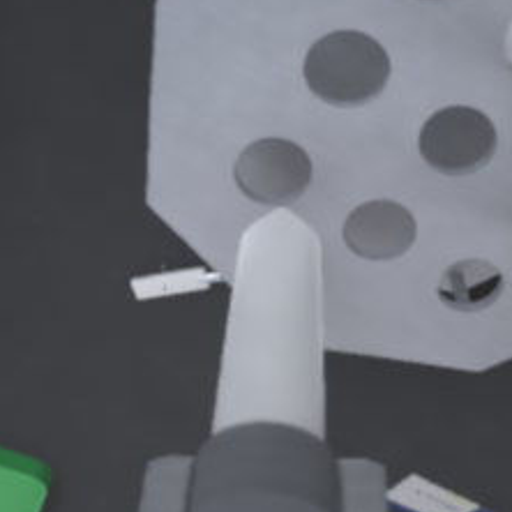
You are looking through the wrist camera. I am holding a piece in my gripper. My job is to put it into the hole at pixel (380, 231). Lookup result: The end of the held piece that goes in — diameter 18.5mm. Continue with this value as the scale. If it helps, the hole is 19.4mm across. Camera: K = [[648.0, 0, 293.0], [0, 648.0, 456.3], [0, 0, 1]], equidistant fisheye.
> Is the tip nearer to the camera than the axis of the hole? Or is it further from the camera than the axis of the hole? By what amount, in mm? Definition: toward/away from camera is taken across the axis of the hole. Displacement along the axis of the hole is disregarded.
nearer, 8.4 mm

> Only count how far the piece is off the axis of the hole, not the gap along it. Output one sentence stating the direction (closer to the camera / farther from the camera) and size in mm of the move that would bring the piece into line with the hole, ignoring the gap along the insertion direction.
Move it 8.4 mm farther from the camera.

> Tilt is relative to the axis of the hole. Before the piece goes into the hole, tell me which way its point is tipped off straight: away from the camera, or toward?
Away
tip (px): (282, 215)
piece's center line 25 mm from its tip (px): (278, 270)
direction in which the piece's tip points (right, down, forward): [0.02, -0.77, 0.64]
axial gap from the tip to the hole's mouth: 3.6 mm
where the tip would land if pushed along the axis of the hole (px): (282, 208)
